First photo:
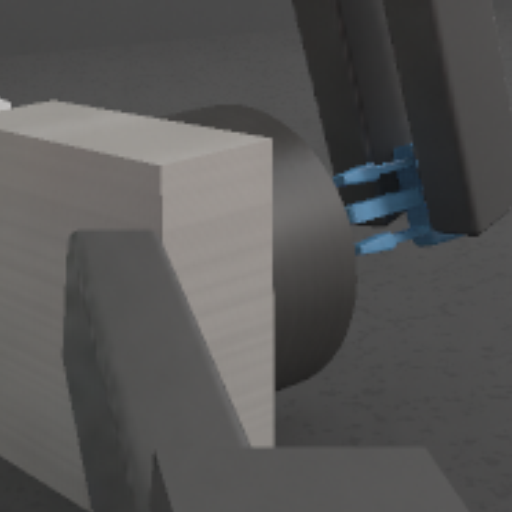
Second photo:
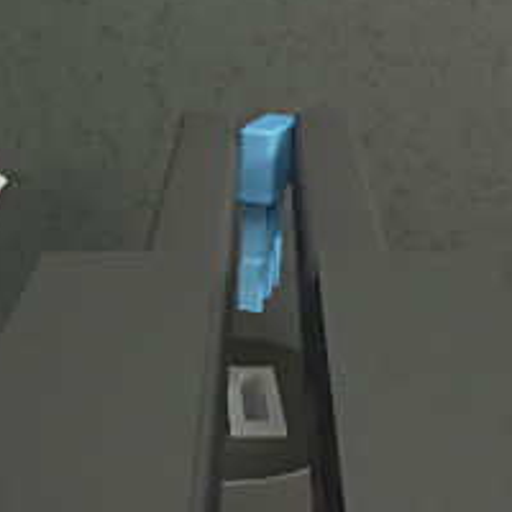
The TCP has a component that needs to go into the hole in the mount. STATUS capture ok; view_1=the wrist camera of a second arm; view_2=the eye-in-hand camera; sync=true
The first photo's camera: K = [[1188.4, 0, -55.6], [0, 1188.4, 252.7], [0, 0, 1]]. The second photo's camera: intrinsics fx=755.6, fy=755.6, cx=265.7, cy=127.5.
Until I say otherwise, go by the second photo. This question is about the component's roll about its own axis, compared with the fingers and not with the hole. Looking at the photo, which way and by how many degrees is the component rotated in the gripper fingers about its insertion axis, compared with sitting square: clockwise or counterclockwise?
clockwise, 13°

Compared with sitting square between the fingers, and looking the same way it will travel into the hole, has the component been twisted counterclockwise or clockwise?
clockwise

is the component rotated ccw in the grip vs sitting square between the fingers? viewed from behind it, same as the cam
no

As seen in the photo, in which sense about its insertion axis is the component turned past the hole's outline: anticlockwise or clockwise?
clockwise

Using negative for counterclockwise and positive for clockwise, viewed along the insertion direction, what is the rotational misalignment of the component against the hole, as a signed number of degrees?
+19°
